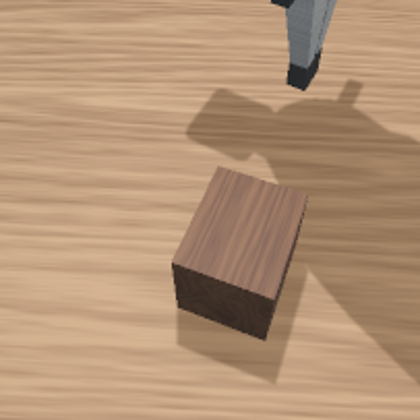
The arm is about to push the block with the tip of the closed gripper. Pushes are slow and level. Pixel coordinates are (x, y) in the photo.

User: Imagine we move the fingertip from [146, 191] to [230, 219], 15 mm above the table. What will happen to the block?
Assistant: It slides, and turns clockwise by about 15° (seen from above).
